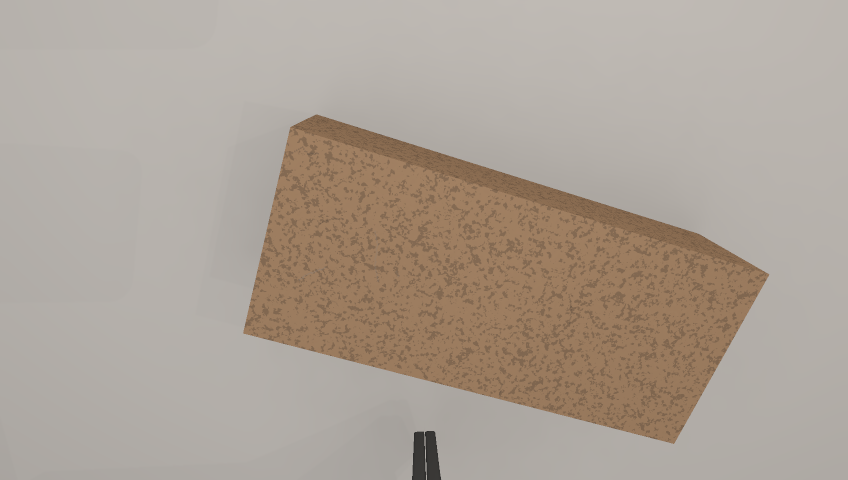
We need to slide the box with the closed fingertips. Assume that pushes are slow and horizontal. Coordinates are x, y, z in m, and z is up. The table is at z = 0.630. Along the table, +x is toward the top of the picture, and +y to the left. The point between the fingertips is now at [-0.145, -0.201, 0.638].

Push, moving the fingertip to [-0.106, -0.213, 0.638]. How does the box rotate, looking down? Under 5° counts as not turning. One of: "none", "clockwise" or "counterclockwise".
none

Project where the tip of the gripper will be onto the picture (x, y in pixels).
[481, 291]

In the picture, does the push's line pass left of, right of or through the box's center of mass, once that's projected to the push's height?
Through it
